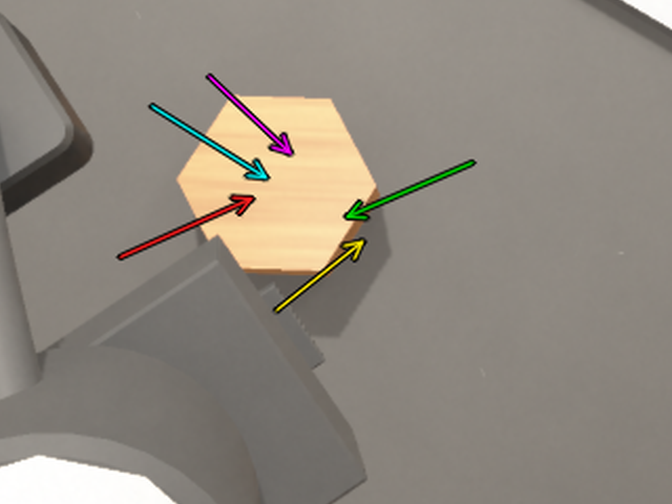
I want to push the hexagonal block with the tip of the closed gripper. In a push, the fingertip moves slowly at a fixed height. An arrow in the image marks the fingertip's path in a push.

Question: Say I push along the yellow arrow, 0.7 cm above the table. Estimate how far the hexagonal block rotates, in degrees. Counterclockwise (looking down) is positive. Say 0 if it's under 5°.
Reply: 21
